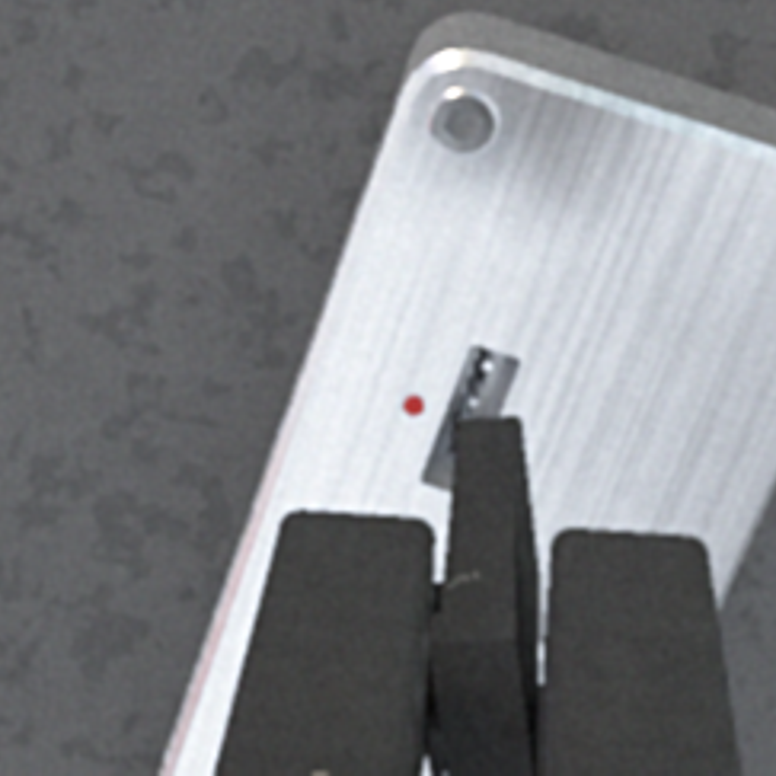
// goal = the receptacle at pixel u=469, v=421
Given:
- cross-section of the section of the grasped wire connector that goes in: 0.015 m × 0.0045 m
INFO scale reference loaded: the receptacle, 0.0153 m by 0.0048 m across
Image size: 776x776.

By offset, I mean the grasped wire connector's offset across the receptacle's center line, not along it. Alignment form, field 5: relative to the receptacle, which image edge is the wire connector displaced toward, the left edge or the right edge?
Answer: Right edge

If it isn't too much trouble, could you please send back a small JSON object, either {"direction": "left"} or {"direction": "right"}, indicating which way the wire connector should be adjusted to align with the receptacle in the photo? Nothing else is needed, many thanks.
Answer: {"direction": "left"}

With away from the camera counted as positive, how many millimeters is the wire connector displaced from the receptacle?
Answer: -14 mm

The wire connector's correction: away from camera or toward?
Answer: Away from the camera.

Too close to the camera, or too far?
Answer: Too close.

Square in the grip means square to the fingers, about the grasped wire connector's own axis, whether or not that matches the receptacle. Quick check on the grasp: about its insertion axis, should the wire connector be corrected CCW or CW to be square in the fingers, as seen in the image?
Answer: CW

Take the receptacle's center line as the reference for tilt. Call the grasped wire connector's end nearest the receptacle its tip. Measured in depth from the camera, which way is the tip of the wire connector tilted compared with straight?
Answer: Toward the camera

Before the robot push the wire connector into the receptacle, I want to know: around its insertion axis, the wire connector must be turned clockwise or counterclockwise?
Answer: Clockwise
